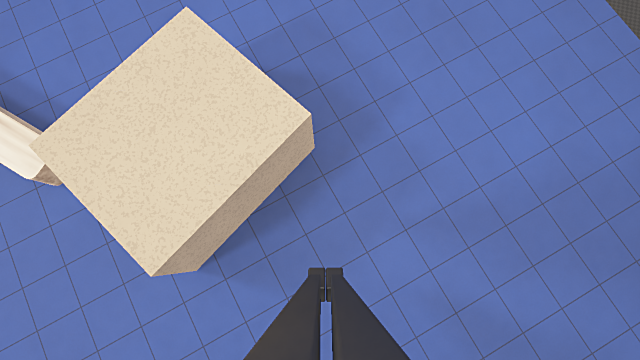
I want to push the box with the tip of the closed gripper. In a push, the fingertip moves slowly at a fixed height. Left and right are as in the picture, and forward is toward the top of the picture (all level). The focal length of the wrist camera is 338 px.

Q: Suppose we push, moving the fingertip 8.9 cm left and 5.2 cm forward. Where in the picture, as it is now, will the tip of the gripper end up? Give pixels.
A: (143, 163)

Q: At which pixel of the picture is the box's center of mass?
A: (191, 146)

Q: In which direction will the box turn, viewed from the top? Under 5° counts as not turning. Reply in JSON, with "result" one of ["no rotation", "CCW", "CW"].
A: {"result": "CW"}

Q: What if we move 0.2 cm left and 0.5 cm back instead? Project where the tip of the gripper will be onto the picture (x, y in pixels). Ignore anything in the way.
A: (321, 285)
